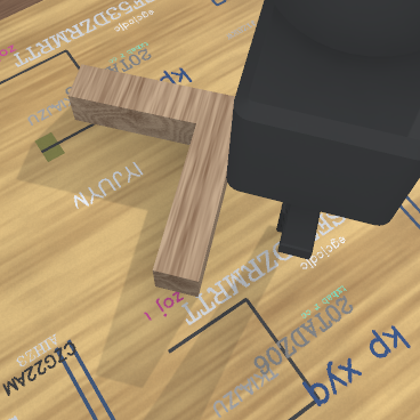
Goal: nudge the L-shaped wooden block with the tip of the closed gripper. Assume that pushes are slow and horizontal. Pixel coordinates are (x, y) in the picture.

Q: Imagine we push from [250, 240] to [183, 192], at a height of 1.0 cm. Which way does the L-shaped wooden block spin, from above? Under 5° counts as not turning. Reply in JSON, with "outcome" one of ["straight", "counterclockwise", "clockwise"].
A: {"outcome": "clockwise"}
